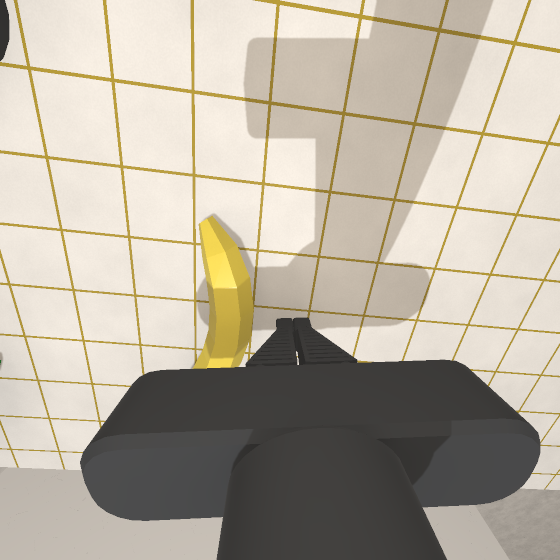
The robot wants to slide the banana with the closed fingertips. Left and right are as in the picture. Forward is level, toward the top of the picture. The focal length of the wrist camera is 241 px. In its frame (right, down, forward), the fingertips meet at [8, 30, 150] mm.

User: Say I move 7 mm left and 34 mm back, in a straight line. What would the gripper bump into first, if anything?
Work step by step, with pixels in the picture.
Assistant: Path of the gripper's tip: [292, 328] to [280, 372]
Height above the table: 10 mm to 10 mm
Nothing is in the way.
Answer: Nothing

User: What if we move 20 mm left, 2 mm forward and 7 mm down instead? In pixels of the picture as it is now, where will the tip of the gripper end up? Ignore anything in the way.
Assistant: [261, 319]

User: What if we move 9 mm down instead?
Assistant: [291, 320]

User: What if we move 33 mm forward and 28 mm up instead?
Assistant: [298, 298]
